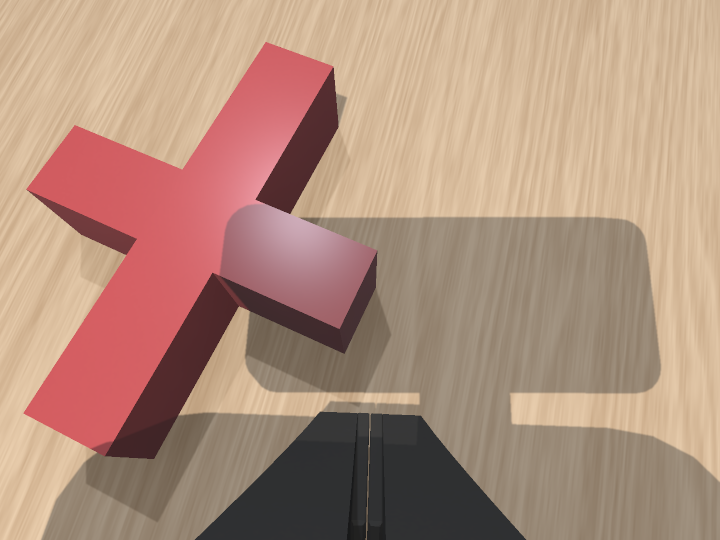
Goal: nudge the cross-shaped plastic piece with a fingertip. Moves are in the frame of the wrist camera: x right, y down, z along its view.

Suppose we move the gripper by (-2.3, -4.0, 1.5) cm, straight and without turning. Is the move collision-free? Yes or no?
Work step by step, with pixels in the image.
Path of the gripper's tip: (369, 427) to (260, 222)
Height above the table: 0.9 cm to 0.9 cm
After 1.6 cm, a finger hits the cross-shaped plastic piece at (342, 340).
Answer: No

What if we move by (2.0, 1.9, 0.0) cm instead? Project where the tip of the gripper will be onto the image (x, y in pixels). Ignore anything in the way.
(478, 530)
